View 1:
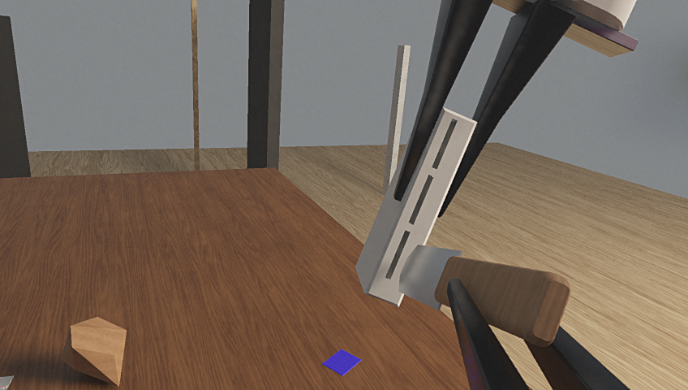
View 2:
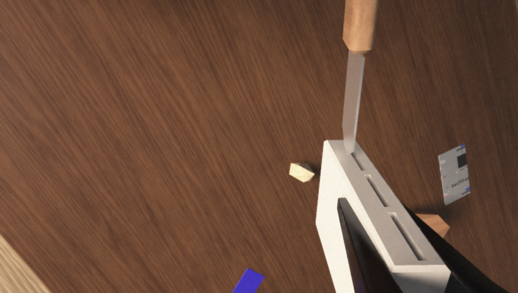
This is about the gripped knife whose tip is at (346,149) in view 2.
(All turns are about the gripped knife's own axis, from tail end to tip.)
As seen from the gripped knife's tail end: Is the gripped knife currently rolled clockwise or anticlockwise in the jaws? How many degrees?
Clockwise, 24.2°
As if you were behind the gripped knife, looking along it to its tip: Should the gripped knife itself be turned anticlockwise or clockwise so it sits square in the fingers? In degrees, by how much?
Anticlockwise, 24.2°
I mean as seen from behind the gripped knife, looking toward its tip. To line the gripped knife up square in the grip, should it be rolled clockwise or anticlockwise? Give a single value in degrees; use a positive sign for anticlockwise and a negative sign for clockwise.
+24.2
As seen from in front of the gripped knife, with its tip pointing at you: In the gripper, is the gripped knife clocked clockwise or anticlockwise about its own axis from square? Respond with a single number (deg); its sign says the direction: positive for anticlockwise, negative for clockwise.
+24.2
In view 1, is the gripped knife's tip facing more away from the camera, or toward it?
Away
